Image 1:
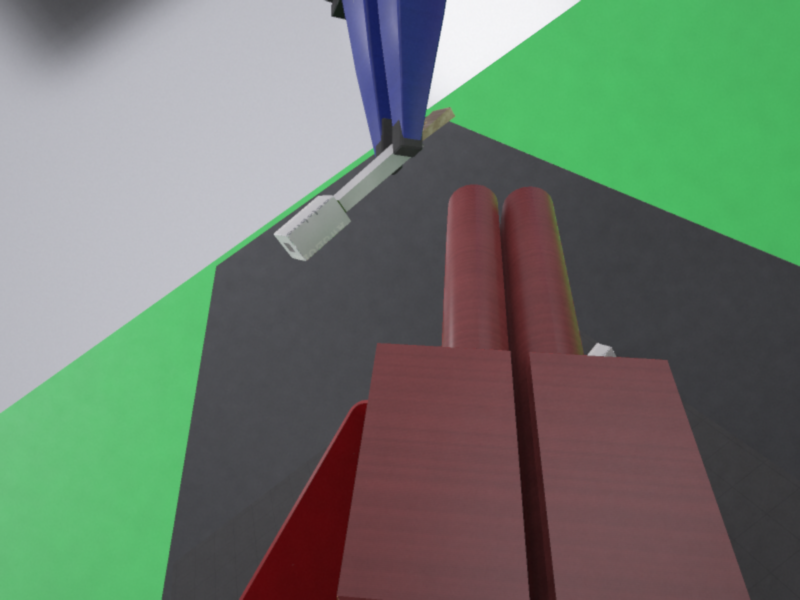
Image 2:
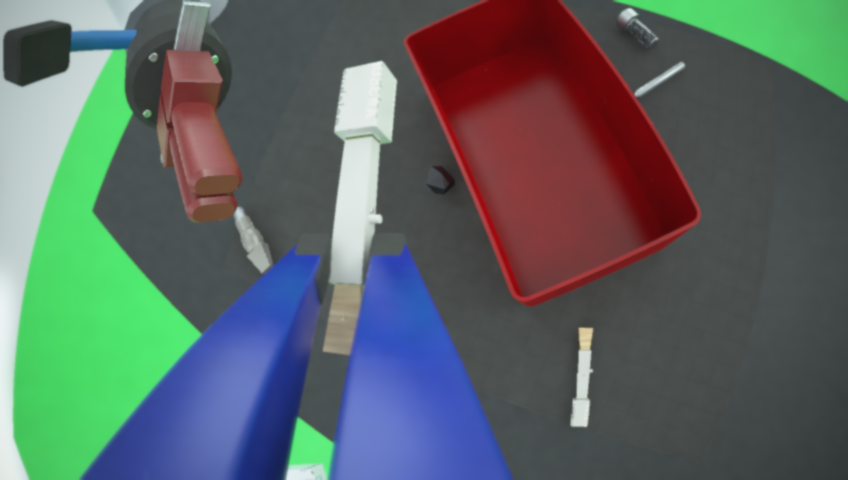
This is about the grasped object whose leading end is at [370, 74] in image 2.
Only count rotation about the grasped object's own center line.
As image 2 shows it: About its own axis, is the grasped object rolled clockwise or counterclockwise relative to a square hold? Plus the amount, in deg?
Counterclockwise, 19°
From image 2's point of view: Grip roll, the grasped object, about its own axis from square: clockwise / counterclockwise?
Counterclockwise
